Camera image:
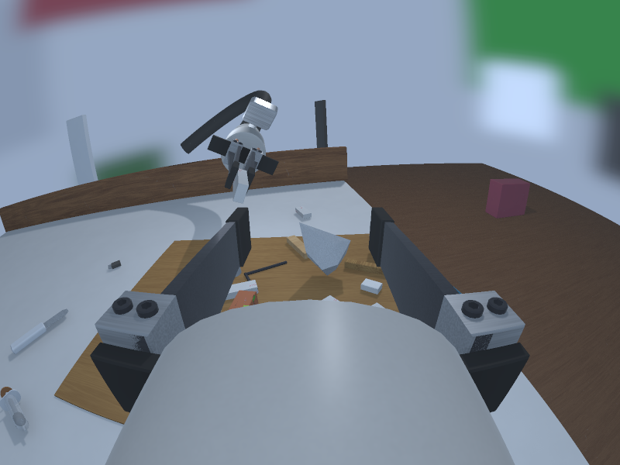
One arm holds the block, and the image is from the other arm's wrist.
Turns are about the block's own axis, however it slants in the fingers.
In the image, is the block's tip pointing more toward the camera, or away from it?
toward

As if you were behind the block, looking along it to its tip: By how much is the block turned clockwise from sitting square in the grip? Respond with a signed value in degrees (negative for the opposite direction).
5
